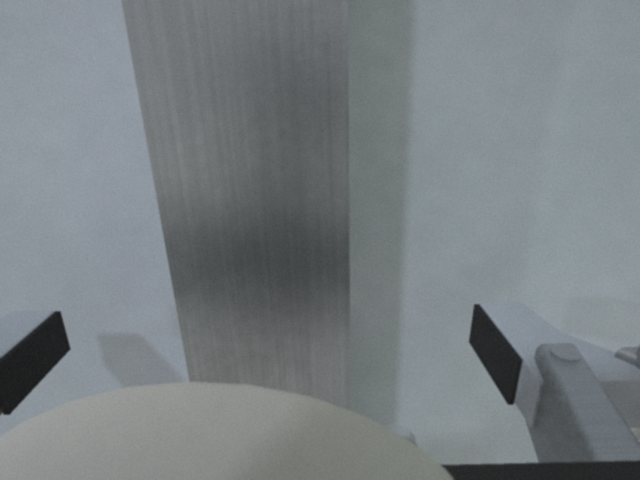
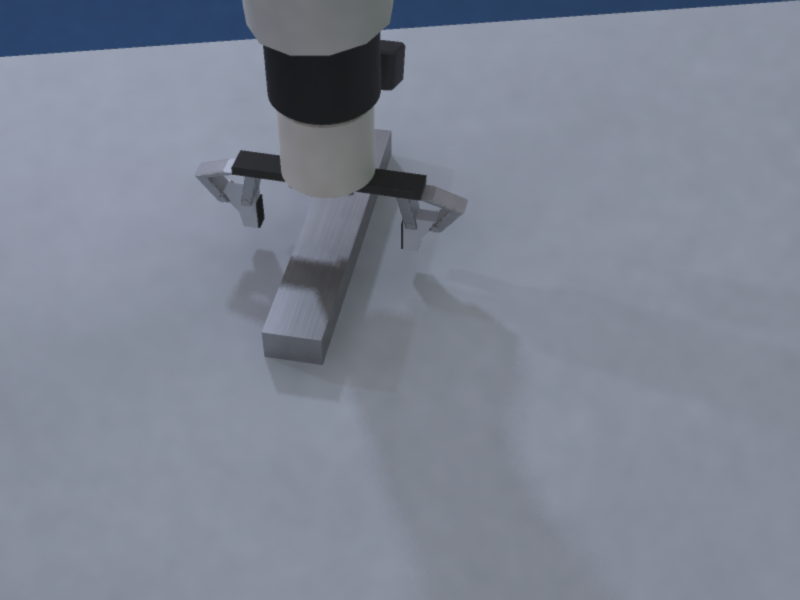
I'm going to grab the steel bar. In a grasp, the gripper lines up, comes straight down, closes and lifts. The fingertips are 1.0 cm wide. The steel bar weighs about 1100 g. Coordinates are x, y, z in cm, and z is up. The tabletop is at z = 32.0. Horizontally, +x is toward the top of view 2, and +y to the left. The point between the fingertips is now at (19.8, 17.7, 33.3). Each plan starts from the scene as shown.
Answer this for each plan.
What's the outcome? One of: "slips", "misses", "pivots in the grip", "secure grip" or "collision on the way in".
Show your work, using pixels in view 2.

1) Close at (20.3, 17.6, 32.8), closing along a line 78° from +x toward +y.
Open fingertips: (265, 224) and (404, 244)
Their height above the table: 0.8 cm
Way in: clear.
The fingers overlap it by 1.2 cm from their tips.
Width at the pads: 3.3 cm
Once gripped, the pads press on it head-on.
Weight: about 1100 g
Center of mass: (333, 234), 0.2 cm horizontally from the middle of where it's gripped
The pads can hold that.
Answer: secure grip

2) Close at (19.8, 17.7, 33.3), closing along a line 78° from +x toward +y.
Open fingertips: (262, 223) and (402, 243)
Their height above the table: 1.3 cm
Way in: clear.
The fingers overlap it by 0.7 cm from their tips.
Width at the pads: 3.3 cm
Once gripped, the pads press on it head-on.
Weight: about 1100 g
Center of mass: (333, 234), 0.3 cm horizontally from the middle of where it's gripped
The pads can hold that.
Answer: secure grip
